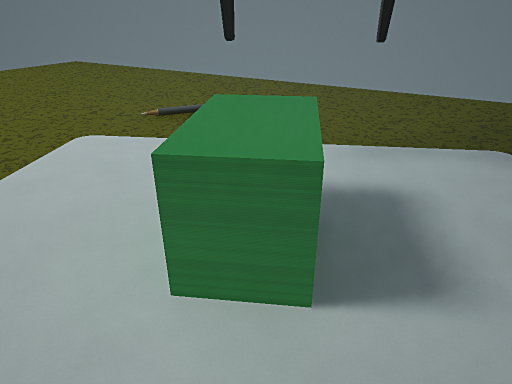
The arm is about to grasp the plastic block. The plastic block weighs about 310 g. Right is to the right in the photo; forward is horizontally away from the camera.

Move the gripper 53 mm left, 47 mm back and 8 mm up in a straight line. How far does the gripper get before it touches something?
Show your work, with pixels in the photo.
Path of the gripper's tip: (302, 41) to (212, 31)
Height above the table: 87 mm to 96 mm
Nothing is in the way.
Answer: All the way
